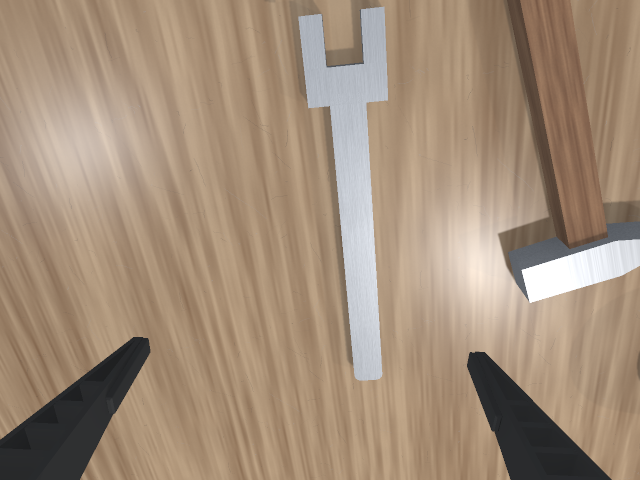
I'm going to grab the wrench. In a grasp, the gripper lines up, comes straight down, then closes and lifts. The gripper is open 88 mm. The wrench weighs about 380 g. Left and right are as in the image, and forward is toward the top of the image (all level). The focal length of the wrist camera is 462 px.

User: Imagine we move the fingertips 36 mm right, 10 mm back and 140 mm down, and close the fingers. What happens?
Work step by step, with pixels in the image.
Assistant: Open fingertips: [307, 204] and [465, 210]
Their height above the table: 6 mm
Way in: clear.
The fingers overlap it by 5 mm from their tips.
Width at the pads: 17 mm
Once gripped, the pads press on it about 5° from head-on.
Weight: about 380 g
Center of mass: [355, 207], 1 mm horizontally from the middle of where it's gripped
The pads can hold that.
Answer: It's held firmly, and lifts cleanly.

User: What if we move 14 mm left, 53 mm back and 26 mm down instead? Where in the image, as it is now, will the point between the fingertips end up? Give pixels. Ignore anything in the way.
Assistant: [276, 421]
